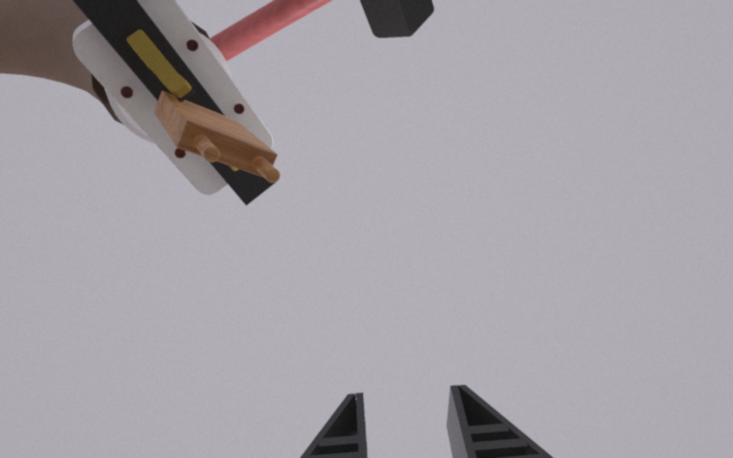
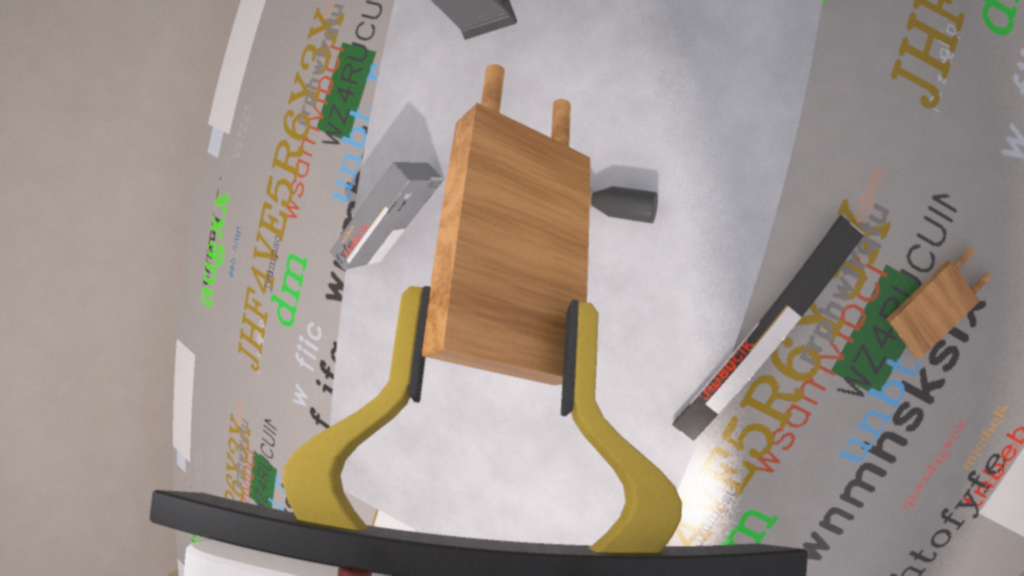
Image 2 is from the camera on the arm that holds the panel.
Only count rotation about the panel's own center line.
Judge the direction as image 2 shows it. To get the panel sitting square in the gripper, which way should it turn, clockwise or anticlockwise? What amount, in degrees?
Anticlockwise, 31°
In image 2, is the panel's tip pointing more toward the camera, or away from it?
Away
